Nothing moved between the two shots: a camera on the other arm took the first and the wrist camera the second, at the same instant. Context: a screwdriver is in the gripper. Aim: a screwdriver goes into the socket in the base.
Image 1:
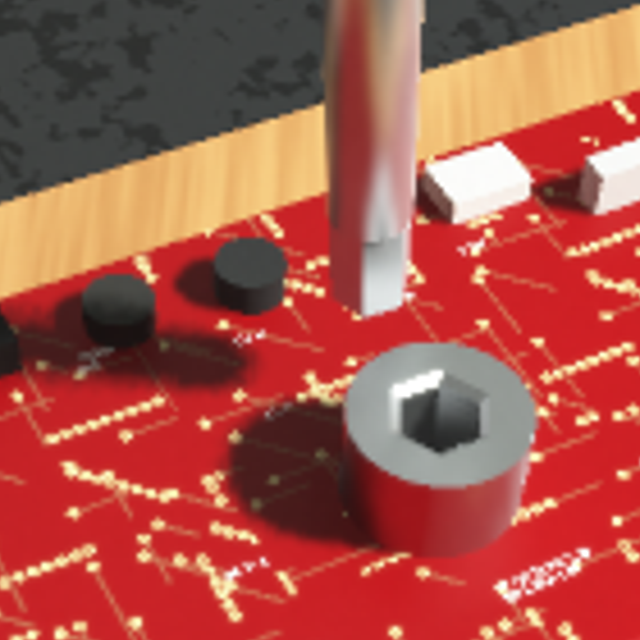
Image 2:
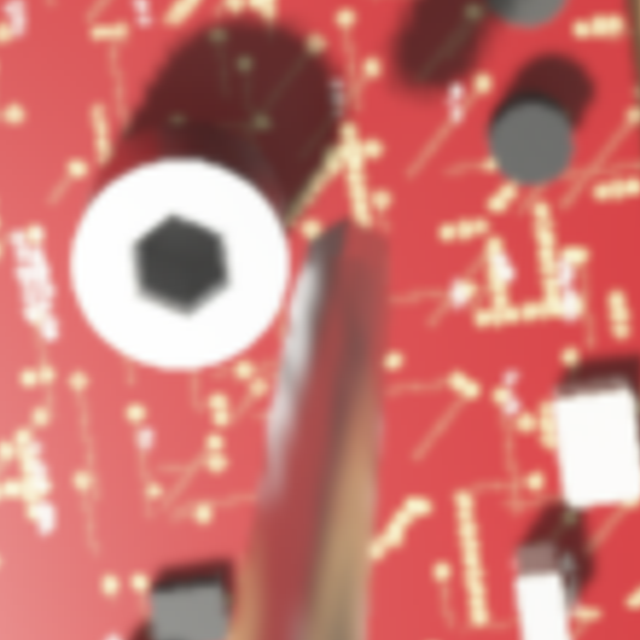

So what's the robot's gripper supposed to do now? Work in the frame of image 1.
Swing the screwdriver's back end 3° right and 6° farther from the camera, pivoting on its tip. Roll it 8° counterclockwise, as seen from its back end. Move the screwdriver 7.2 mm right and 11.0 mm closer to the camera. Then push it straight in.
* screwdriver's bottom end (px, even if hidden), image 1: (369, 288)
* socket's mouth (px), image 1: (440, 412)
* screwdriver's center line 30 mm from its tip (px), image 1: (372, 14)
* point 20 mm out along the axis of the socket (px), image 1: (466, 232)
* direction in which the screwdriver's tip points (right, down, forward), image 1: [0.02, 0.49, 0.87]
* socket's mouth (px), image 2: (180, 265)
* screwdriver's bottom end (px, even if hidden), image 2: (349, 259)
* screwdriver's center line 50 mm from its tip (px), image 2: (310, 542)
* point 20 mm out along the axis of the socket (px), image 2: (168, 383)
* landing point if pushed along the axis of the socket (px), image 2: (348, 246)
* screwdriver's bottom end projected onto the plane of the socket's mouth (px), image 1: (367, 309)
